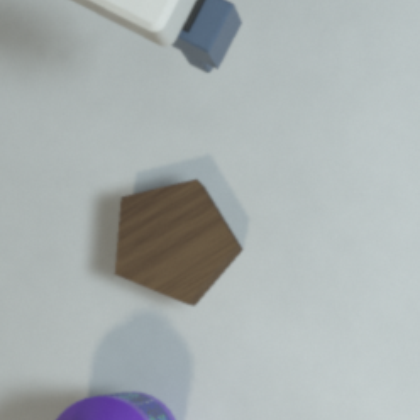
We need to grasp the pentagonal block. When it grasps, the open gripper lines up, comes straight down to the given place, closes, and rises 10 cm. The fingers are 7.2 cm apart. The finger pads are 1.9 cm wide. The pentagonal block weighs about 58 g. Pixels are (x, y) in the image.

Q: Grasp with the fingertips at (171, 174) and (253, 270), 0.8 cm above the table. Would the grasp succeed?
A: Yes
